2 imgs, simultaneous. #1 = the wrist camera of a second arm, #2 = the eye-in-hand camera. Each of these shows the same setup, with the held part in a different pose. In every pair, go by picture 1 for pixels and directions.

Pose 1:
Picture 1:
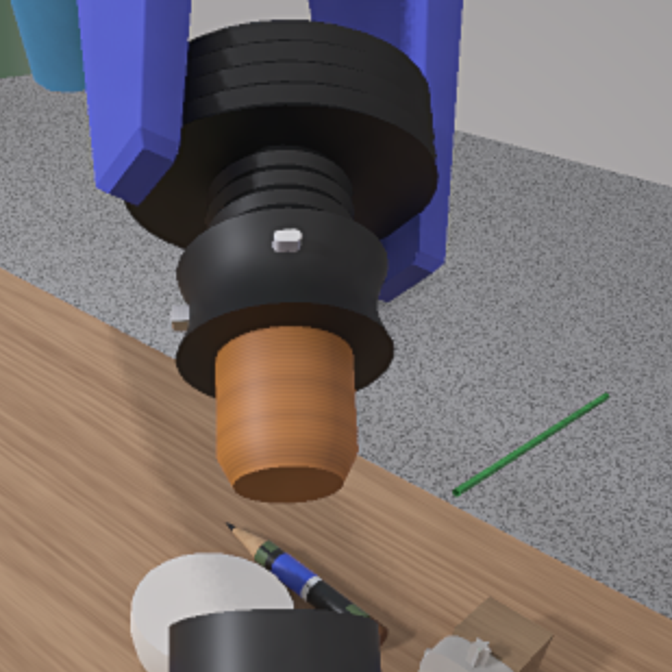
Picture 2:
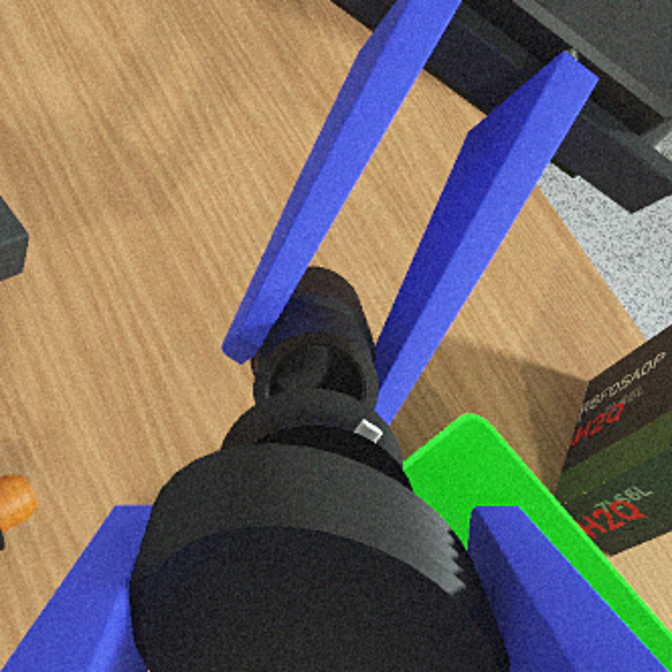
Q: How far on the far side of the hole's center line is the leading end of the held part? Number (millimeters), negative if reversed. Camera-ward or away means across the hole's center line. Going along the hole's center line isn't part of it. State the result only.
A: 1

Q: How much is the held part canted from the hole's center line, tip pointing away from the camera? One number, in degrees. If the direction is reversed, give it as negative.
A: 0

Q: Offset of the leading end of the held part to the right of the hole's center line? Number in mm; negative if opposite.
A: 2

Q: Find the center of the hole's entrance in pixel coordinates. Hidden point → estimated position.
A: (272, 629)

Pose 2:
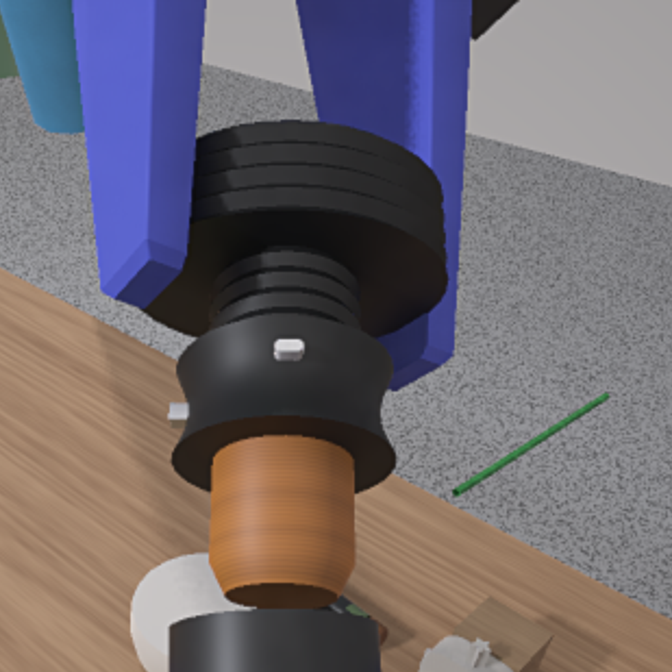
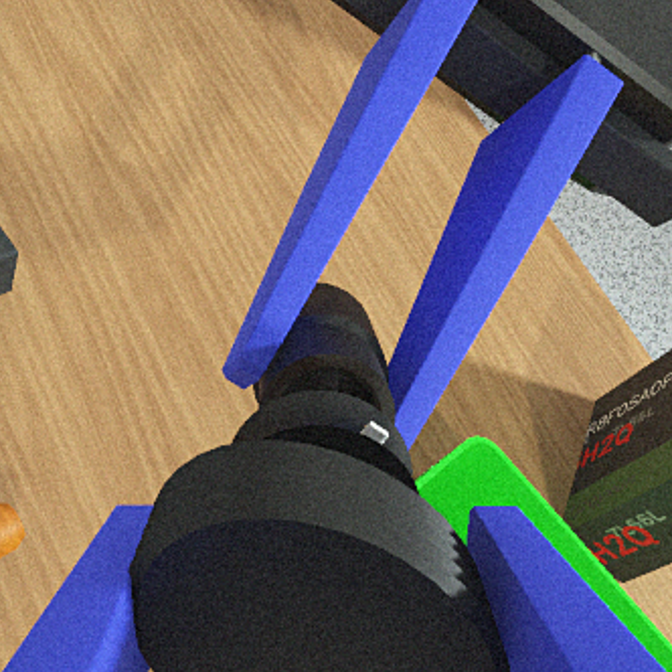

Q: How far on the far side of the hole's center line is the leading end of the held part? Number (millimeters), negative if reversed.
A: 1

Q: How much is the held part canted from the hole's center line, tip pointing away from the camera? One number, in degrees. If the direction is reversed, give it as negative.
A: -2

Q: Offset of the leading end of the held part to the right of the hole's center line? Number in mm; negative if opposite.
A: 1

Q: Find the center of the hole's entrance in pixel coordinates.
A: (272, 629)

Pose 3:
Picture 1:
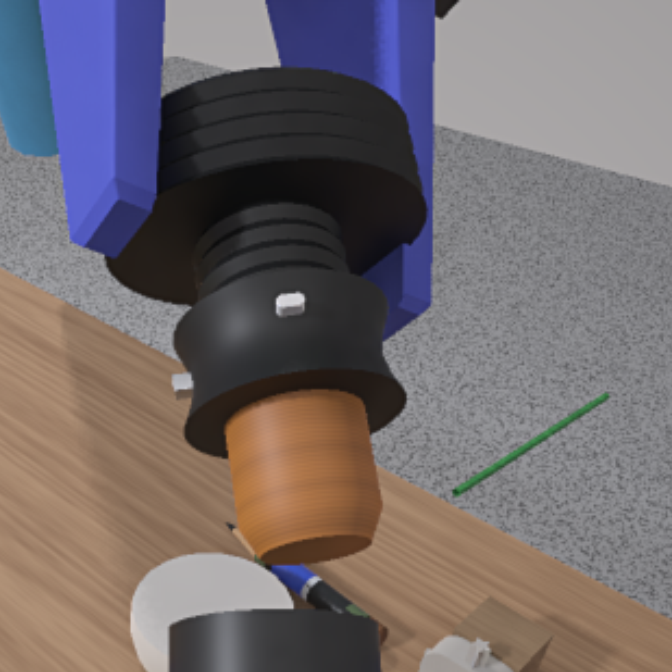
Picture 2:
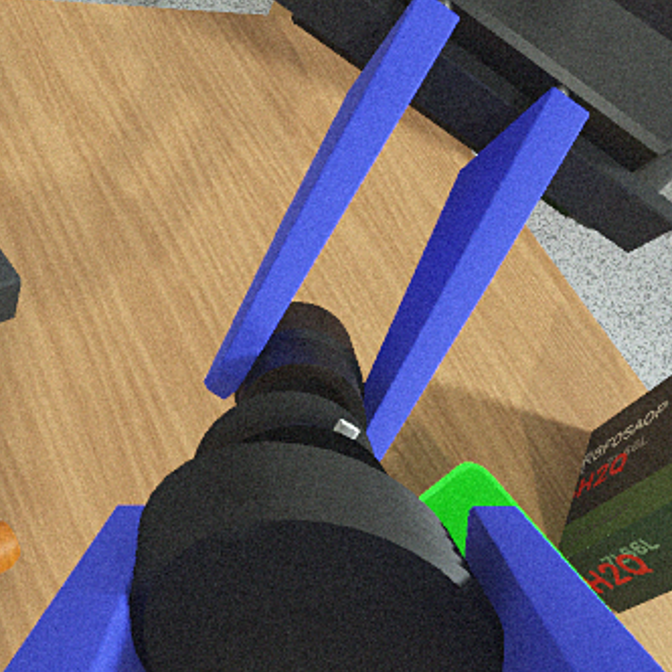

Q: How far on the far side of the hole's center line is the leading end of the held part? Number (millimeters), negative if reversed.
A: 1

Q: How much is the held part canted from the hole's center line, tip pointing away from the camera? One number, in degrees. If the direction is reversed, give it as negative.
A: 2

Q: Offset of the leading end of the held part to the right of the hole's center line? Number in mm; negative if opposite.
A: 5

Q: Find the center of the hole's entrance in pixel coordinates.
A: (272, 629)

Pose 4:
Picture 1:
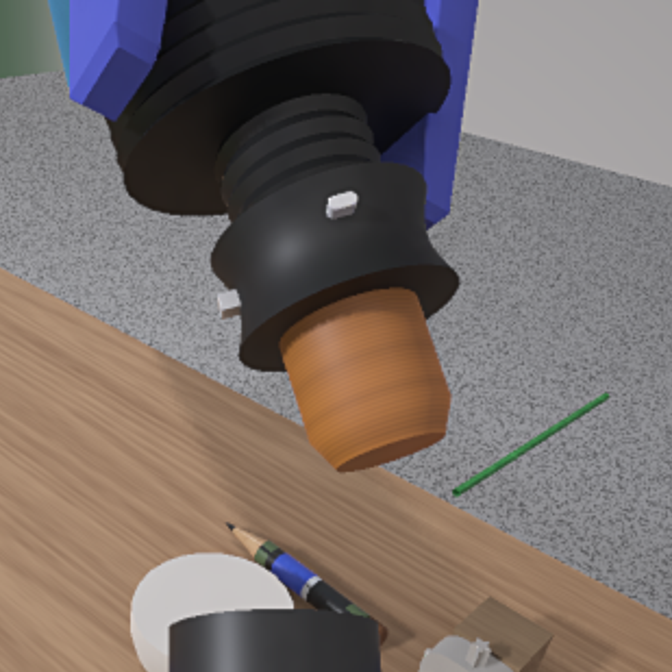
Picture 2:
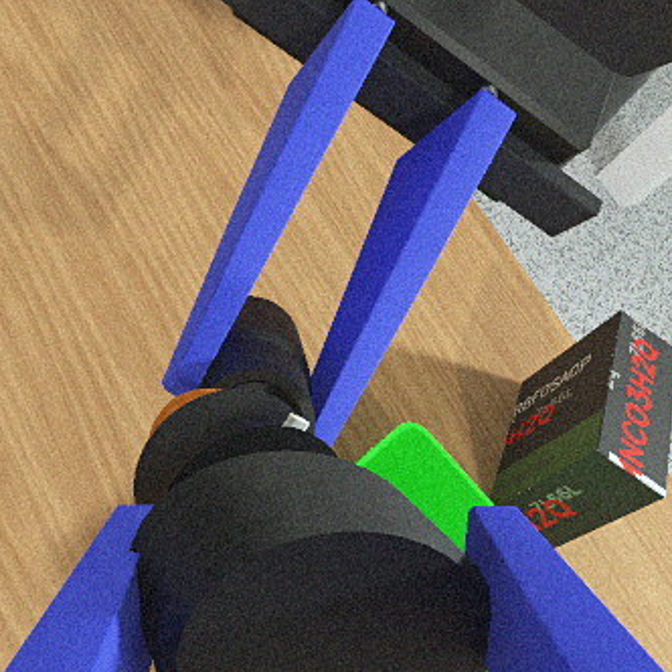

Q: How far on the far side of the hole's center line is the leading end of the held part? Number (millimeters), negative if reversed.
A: 0

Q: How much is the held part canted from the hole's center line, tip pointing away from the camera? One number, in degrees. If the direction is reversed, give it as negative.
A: 11

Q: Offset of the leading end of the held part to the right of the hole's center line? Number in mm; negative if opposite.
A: 15

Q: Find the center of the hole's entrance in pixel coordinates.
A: (272, 629)

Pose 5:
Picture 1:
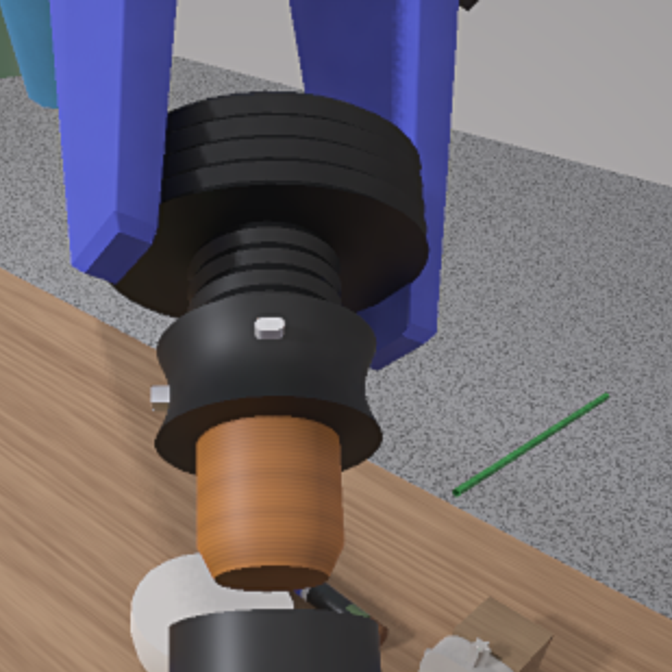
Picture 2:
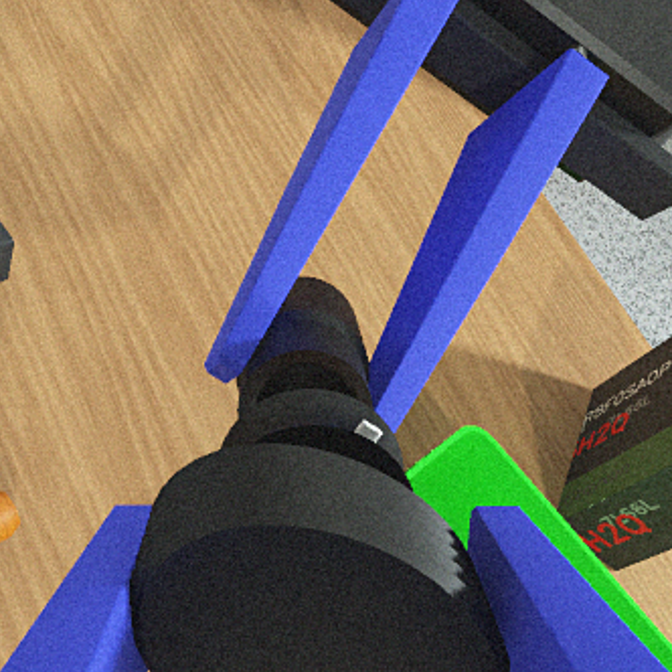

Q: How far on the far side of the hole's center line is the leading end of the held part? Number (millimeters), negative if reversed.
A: 0

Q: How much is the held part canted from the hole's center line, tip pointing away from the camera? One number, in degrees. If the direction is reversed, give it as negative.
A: 0

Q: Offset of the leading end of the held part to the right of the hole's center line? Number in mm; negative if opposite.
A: 0

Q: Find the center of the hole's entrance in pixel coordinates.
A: (272, 629)
